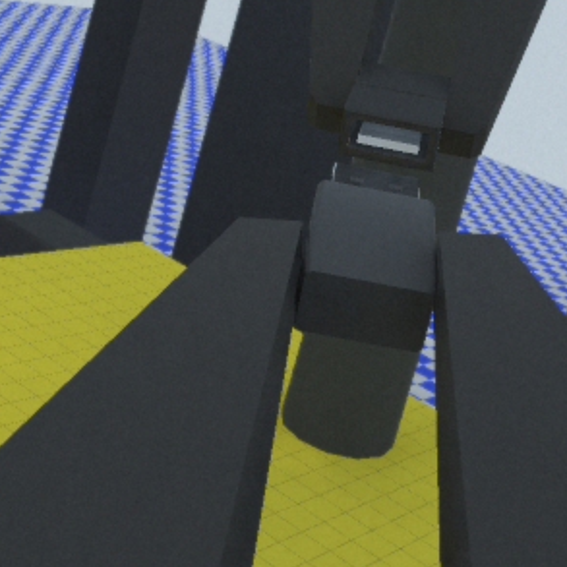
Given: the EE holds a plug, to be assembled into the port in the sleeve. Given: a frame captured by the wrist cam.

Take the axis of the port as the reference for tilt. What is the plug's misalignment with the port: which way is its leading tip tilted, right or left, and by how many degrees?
Left, 4 degrees
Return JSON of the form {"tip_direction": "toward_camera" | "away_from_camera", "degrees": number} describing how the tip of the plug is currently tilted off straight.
{"tip_direction": "away_from_camera", "degrees": 3}
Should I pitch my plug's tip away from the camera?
No.
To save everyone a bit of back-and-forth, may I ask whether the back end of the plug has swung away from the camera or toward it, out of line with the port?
Toward
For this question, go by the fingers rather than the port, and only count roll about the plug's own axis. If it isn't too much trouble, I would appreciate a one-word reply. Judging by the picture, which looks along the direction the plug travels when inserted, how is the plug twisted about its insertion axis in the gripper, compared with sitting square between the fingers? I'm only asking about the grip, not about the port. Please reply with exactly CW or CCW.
CW
